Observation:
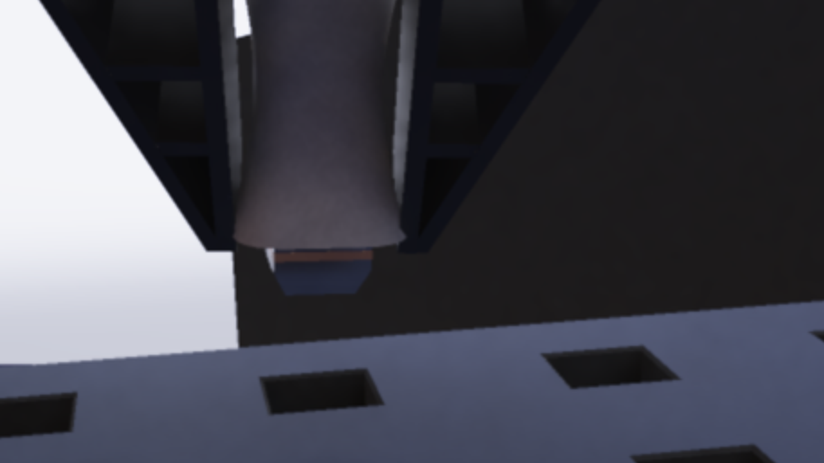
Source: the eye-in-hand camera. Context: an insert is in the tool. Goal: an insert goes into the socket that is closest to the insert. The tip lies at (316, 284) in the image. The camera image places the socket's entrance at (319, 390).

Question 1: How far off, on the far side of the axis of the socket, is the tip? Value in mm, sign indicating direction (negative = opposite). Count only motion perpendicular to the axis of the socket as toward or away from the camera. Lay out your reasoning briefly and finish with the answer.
Tip at (316, 284), socket at (319, 390)
Gap along the axis ≈ 13.2 mm
Pushed straight in, it lands at (321, 401)
Its miss has a component of 11.0 px to the near side
Scale that way ≈ 3.11 px/mm
Offset = 11.0 / 3.11 = 3.5 mm
=> -3.5

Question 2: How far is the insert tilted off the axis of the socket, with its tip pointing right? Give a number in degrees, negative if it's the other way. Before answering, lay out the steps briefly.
Tip at (316, 284)
20 mm back along its center line: (317, 101)
If it were straight, that would be at (308, 101)
The difference has a component of 9.4 px right
At about 9.47 px/mm, that's 9.4 / 9.47 = 1.0 mm
Its rear end leans asin(1.0 / 20) = 3° that way, so its tip points left
=> -3

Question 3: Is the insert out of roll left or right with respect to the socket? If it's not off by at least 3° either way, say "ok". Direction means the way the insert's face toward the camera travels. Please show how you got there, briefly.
Across its tip, its midline runs from (282, 285) to (350, 283)
Matched to the socket, that would run from (282, 285) to (350, 283)
So it's rolled about 0°
=> ok

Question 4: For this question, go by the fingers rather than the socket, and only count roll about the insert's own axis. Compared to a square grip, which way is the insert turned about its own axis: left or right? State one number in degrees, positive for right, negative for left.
+7
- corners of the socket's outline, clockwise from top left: (262, 377), (364, 369), (380, 404), (271, 413)
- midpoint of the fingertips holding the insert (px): (317, 200)
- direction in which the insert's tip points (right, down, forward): [-0.01, 0.99, 0.17]
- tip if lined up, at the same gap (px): (314, 275)
